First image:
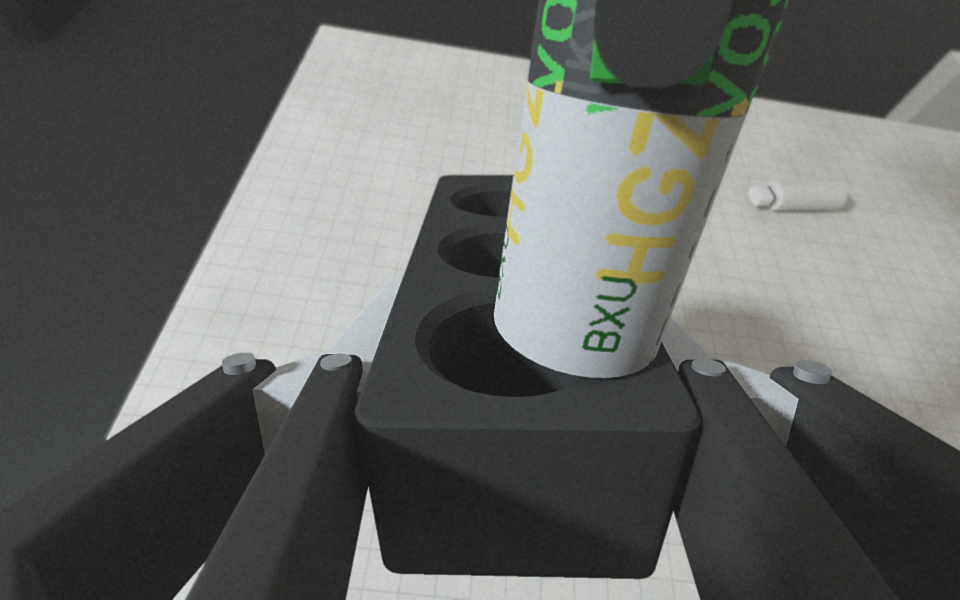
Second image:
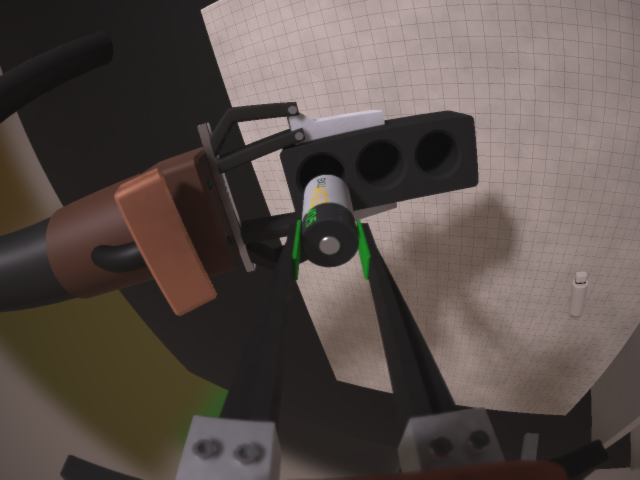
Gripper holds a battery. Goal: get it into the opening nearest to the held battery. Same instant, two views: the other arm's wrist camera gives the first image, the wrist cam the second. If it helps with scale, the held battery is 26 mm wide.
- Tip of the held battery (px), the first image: (574, 325)
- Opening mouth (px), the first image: (510, 333)
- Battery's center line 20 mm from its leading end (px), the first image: (604, 206)
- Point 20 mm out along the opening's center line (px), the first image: (513, 214)
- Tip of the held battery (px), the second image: (326, 195)
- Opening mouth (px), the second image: (322, 178)
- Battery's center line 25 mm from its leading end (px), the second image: (328, 216)
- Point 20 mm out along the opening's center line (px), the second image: (323, 188)
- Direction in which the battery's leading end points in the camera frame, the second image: [-0.01, -0.55, 0.83]
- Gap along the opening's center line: 1.5 mm
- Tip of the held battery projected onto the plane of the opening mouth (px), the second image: (326, 194)
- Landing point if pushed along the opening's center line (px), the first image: (573, 333)
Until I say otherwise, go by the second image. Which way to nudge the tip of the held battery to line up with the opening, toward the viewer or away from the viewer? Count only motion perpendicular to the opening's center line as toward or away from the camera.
Toward
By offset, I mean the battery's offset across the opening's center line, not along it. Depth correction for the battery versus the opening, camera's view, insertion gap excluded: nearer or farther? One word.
nearer
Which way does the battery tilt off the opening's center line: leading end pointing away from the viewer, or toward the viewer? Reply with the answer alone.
Toward
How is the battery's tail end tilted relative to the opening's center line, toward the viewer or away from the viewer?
Away
